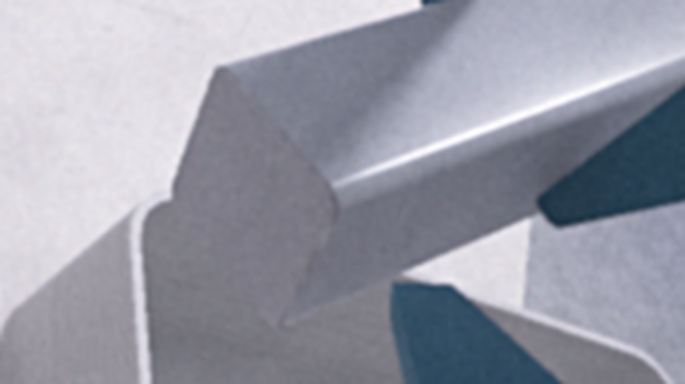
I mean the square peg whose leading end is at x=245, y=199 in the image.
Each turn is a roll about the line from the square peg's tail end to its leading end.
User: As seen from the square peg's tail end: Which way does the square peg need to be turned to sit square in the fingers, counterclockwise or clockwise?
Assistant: Counterclockwise

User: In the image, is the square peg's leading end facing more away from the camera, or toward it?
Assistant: Toward

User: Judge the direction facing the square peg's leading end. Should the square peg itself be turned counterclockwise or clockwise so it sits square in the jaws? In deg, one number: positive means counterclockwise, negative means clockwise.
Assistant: -17

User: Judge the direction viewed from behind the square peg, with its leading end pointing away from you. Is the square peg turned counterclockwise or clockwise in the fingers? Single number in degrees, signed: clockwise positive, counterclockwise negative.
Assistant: +17
